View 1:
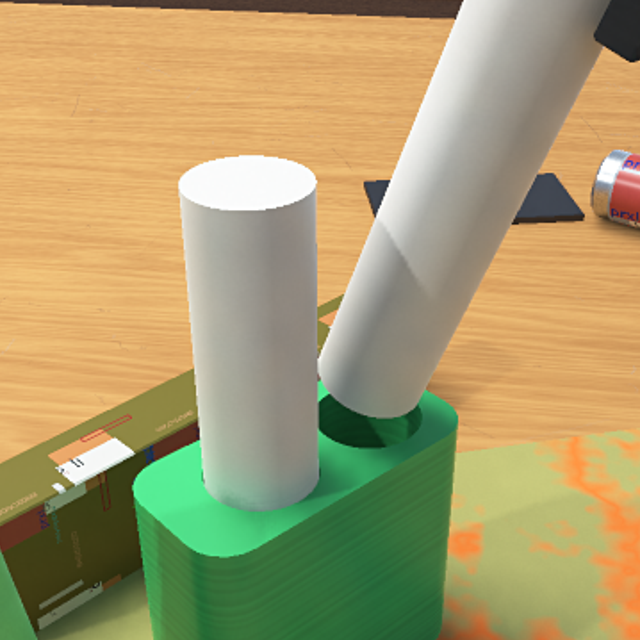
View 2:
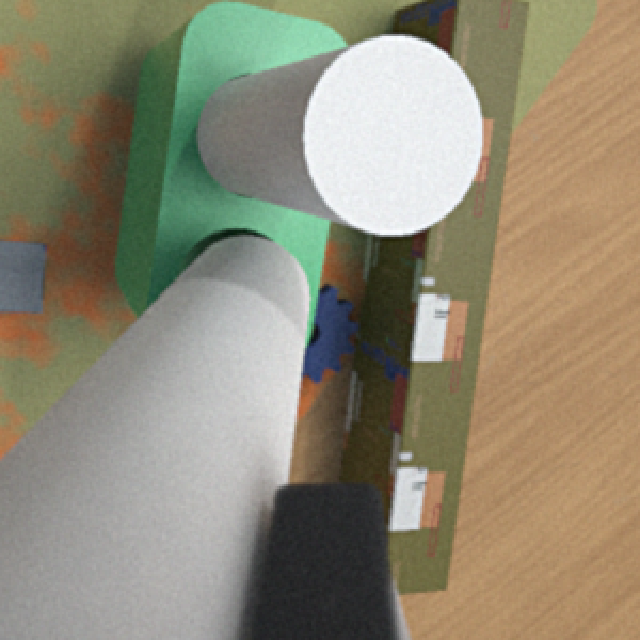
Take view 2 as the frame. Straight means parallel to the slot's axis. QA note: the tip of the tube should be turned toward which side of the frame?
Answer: Left
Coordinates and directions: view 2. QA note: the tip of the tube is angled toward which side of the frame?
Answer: Right
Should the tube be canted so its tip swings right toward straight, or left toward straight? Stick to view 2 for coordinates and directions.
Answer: Left
